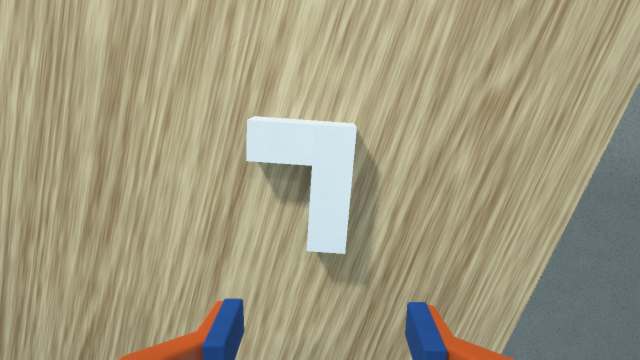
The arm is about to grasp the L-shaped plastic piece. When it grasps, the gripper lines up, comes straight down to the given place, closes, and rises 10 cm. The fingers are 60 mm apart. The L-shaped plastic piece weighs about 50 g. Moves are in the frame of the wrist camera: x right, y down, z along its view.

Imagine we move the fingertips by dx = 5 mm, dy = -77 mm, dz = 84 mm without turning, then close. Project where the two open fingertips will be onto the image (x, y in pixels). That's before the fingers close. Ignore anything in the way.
(280, 134) and (381, 135)

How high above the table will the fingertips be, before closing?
6 mm

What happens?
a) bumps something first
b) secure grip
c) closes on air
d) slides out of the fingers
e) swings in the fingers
a

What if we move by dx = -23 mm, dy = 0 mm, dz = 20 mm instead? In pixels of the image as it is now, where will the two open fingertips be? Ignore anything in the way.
(199, 298) and (341, 301)

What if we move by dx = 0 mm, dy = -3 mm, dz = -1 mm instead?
(243, 308) and (406, 312)
